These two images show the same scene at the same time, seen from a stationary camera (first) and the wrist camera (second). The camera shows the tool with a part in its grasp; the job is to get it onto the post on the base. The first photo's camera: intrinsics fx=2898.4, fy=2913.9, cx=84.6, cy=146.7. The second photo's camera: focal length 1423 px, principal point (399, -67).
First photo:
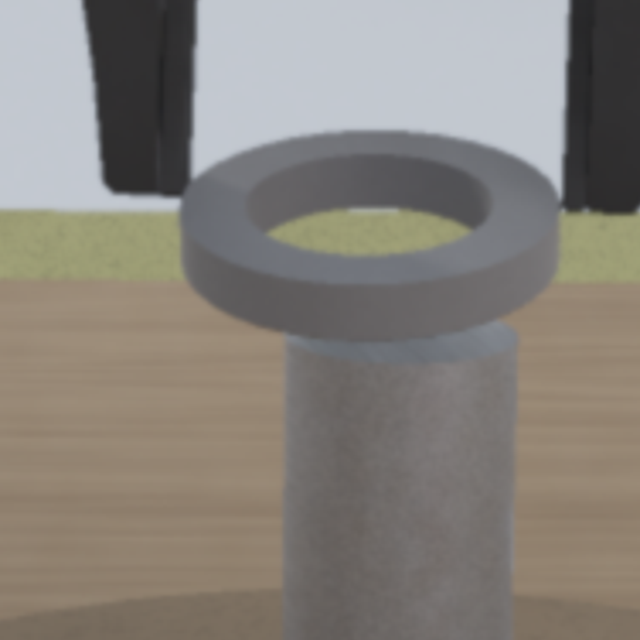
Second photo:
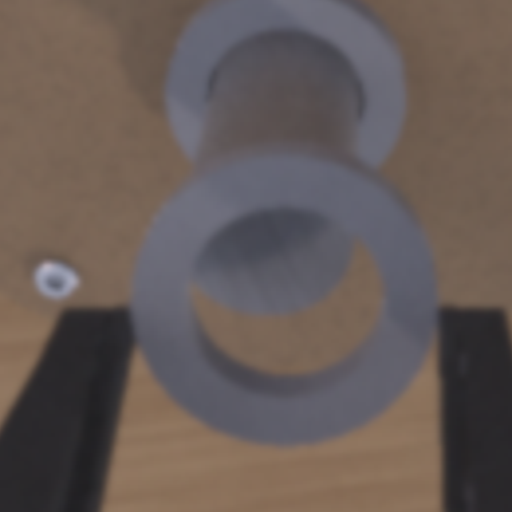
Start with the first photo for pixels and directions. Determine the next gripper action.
Tilt the part's rear end 12° away from the camera, pivoting on its leading end. Move the part 3 mm right and 1 mm towards the camera. Then push it straight on.
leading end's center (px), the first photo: (369, 258)
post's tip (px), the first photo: (400, 333)
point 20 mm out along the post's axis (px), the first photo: (404, 85)
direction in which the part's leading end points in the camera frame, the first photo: [0.05, 0.92, 0.38]
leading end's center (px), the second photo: (287, 283)
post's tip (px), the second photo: (265, 241)
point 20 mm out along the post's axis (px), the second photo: (247, 363)
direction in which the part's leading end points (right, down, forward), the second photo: [-0.01, -0.15, 0.99]
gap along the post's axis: 6 mm
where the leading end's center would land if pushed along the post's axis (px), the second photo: (291, 251)
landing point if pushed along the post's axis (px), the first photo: (368, 328)
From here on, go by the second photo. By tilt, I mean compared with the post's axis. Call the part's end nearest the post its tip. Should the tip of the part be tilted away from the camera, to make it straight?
No
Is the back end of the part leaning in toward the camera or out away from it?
toward
